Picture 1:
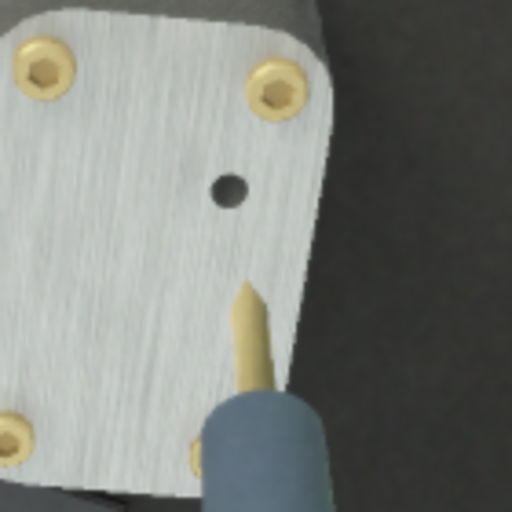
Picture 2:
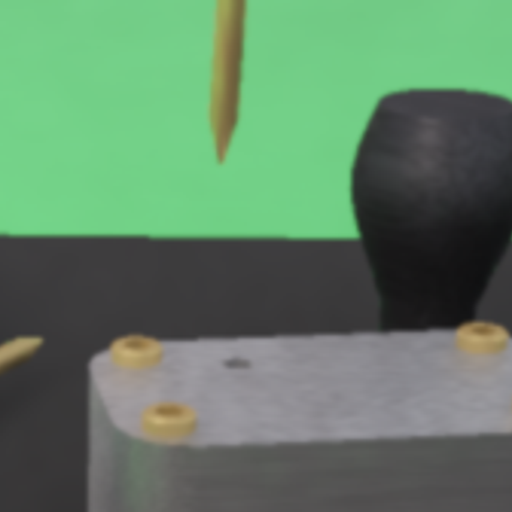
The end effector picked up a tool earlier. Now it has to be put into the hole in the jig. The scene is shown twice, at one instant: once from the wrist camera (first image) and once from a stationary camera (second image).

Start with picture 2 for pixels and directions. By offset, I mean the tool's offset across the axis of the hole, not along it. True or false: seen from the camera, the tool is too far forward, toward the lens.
True

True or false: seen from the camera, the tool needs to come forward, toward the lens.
False

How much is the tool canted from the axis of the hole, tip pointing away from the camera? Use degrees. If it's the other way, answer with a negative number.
0.0

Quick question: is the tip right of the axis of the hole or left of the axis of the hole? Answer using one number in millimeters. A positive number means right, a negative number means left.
-2.7
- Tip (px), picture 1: [246, 281]
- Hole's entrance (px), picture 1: [229, 191]
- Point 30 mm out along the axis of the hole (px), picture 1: [248, 363]
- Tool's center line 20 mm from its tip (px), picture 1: [259, 414]
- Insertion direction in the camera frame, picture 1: [-0.01, -0.61, 0.79]
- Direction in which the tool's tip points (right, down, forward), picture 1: [0.00, -0.63, 0.78]
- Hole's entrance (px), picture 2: [237, 364]
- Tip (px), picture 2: [220, 164]
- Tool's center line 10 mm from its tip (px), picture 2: [227, 63]
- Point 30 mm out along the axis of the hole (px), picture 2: [251, 78]
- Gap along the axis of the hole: 21.6 mm
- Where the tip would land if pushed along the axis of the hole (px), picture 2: [212, 365]
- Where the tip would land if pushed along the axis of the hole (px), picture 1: [232, 163]

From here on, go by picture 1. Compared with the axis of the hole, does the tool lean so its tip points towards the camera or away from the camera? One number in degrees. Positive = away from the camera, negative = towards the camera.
-1.3

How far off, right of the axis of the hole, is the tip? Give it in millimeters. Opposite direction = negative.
0.5
